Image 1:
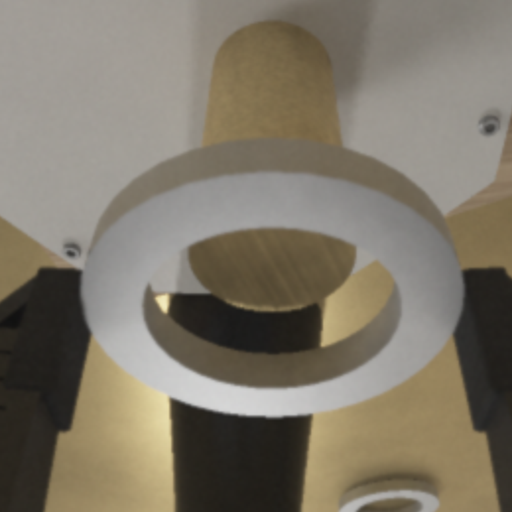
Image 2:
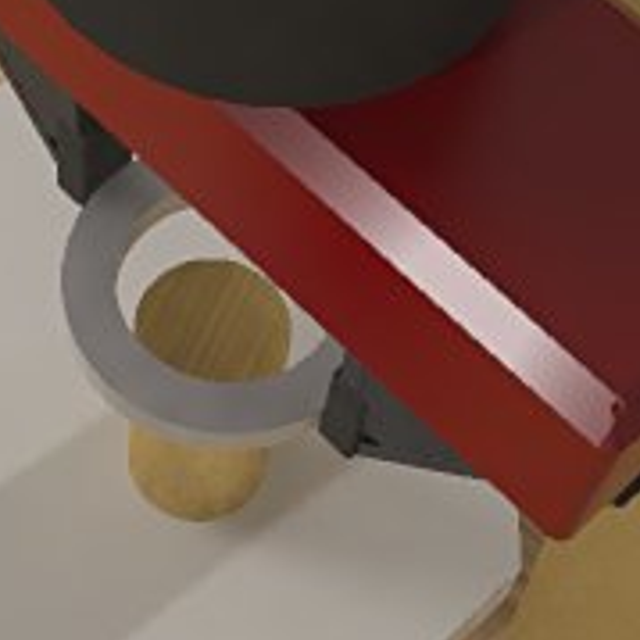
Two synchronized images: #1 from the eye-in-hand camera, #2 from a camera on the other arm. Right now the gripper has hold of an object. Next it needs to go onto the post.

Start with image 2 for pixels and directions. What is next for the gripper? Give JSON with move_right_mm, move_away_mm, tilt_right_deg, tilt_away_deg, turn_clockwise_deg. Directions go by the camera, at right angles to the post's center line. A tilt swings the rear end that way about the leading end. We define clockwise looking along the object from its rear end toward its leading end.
{"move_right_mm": -1.1, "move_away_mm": -1.4, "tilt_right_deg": 0, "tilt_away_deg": 0, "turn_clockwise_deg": 0}
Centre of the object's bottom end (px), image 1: (272, 282)
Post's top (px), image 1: (272, 258)
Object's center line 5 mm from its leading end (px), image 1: (272, 318)
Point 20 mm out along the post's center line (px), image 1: (272, 403)
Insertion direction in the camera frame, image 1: [0.00, -0.54, 0.84]
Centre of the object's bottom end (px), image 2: (225, 300)
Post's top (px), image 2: (213, 328)
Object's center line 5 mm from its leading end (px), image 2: (228, 281)
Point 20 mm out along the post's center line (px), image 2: (222, 252)
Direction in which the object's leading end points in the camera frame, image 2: [-0.04, 0.44, 0.90]
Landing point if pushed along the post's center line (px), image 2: (223, 319)
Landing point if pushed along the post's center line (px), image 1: (272, 247)
